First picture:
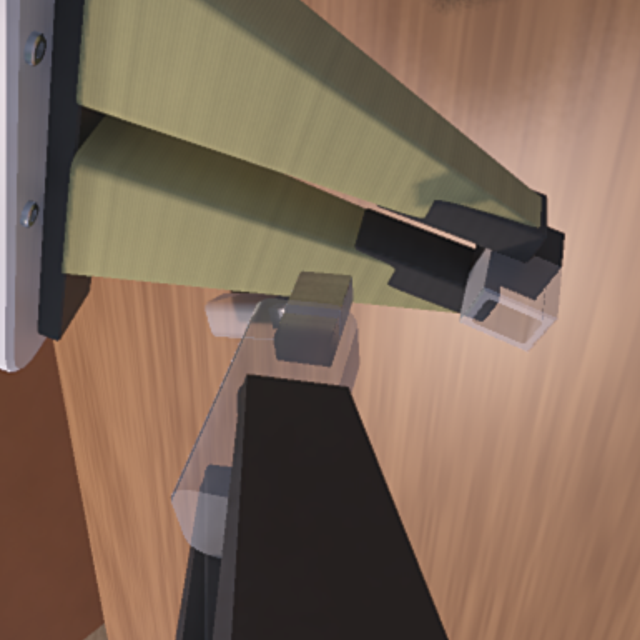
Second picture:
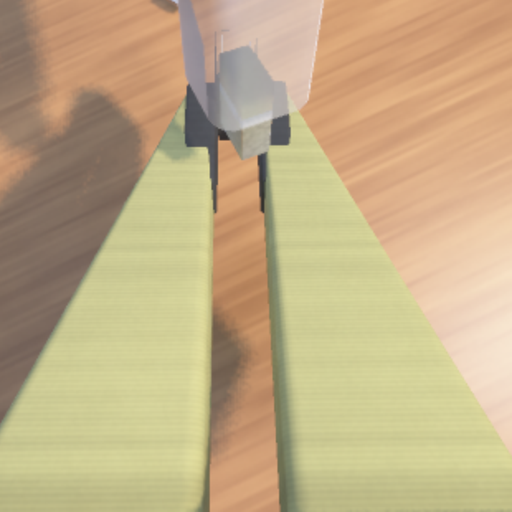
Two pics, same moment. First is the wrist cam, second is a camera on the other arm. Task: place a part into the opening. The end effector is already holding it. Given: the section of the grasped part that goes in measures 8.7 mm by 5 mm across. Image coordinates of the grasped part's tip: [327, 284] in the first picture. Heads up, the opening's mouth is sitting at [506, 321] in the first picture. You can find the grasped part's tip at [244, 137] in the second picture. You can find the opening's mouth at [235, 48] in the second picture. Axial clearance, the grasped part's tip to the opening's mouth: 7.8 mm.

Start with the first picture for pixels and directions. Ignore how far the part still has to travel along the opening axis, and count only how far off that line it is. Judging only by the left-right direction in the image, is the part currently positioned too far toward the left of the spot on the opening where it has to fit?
Yes
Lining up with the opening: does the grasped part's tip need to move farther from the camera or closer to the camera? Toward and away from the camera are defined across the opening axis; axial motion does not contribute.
farther
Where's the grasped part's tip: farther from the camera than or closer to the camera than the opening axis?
closer
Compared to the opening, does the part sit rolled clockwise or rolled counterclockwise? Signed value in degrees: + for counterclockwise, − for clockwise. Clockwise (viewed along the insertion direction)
23
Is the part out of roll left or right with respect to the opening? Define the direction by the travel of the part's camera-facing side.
left
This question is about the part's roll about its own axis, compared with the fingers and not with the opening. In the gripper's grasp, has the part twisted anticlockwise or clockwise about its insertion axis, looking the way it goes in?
Anticlockwise
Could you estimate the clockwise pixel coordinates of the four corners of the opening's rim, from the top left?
[487, 298], [543, 322], [524, 344], [470, 321]
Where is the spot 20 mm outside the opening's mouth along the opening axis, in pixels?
[492, 410]
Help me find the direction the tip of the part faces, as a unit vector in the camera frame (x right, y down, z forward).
[0.33, -0.69, 0.64]
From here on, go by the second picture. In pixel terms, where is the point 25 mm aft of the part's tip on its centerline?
[246, 15]
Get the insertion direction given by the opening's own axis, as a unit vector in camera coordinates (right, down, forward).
[0.02, 0.62, 0.78]
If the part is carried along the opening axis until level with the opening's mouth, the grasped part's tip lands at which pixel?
[244, 164]
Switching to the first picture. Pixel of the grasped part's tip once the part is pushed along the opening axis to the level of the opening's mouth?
[339, 255]
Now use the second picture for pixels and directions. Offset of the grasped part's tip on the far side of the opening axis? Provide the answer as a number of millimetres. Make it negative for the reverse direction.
-29.7
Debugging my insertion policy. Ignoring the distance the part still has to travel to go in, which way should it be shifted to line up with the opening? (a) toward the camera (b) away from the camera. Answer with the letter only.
b
